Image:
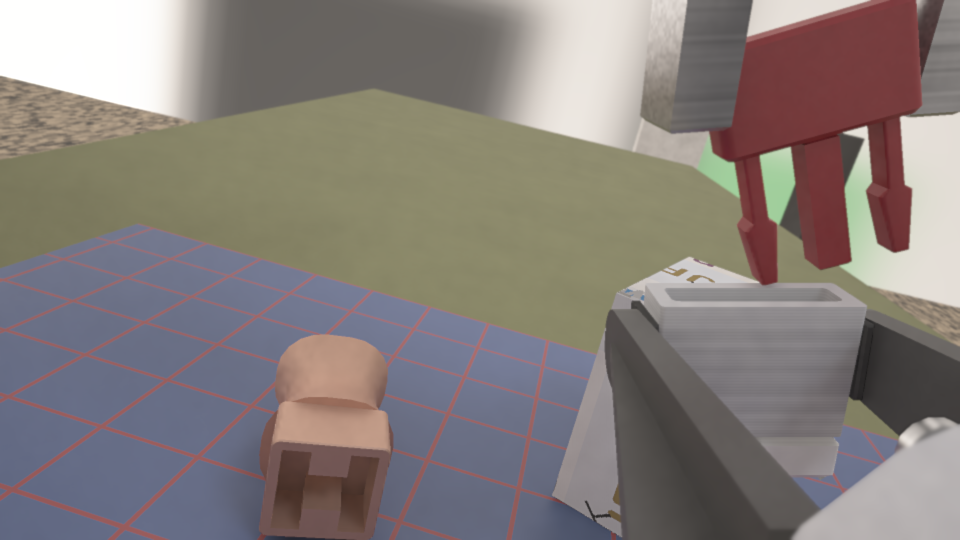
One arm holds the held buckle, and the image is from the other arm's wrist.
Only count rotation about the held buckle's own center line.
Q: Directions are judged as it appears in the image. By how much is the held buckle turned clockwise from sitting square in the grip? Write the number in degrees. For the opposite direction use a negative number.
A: 15.6
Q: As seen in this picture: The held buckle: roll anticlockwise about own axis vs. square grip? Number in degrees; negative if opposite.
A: -15.6
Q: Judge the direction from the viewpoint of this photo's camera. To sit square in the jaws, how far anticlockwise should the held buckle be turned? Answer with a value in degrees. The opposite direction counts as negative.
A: 15.6
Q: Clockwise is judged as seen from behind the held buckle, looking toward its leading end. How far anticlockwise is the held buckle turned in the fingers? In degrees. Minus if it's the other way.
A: -15.6
